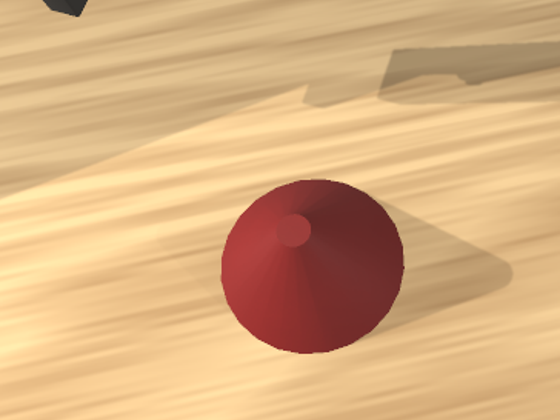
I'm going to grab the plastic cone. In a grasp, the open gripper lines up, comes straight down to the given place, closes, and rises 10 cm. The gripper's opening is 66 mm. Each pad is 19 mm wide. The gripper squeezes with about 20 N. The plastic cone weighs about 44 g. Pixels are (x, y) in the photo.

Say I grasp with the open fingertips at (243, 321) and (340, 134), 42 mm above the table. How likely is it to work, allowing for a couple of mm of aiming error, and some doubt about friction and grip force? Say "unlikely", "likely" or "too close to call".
unlikely
